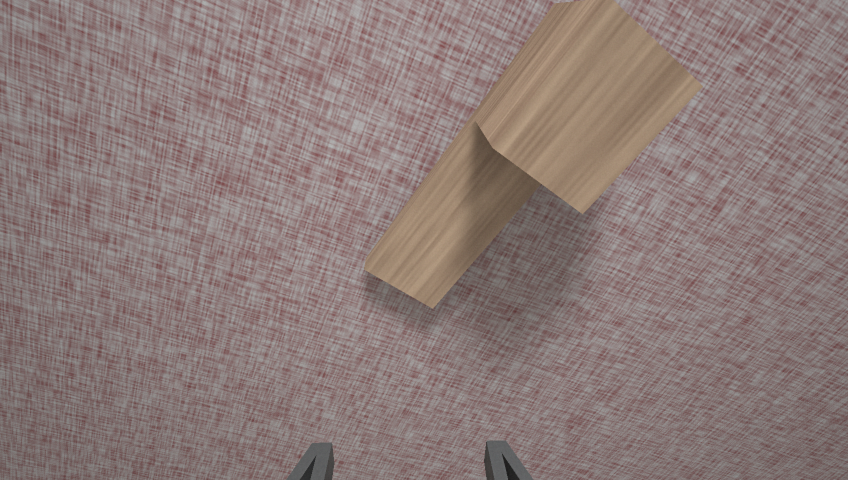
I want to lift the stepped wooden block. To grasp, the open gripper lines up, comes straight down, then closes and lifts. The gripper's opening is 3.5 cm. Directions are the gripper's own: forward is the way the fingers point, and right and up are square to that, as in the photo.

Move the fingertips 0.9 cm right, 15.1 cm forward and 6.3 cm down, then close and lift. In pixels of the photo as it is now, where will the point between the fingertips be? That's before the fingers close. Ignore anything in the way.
[424, 299]

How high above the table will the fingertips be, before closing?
0.5 cm

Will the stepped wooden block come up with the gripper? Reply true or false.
false
